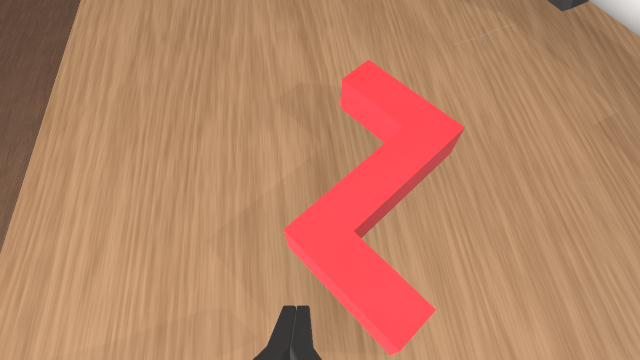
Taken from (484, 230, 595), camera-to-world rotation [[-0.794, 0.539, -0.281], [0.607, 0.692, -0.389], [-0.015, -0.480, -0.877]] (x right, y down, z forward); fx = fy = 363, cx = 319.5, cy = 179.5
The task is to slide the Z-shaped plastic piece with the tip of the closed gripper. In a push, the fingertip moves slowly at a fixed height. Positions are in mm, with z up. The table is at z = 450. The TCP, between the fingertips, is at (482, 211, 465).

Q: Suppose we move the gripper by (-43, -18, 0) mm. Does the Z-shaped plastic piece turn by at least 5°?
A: No

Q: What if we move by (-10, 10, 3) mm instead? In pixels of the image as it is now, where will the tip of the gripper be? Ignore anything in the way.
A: (337, 326)

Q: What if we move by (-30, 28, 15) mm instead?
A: (430, 328)

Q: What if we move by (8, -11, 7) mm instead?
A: (255, 308)

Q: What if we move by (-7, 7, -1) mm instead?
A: (324, 326)

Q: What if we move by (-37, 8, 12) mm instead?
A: (399, 264)
